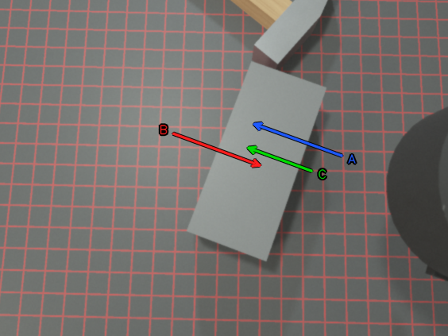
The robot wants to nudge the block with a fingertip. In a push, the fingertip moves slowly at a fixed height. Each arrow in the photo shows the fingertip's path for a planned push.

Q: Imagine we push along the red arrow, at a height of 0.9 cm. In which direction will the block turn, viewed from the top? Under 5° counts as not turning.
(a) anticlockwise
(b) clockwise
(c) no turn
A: c

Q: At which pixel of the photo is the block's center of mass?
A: (256, 161)

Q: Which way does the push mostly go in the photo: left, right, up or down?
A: right

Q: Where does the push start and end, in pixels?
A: From (173, 133) to (259, 165)
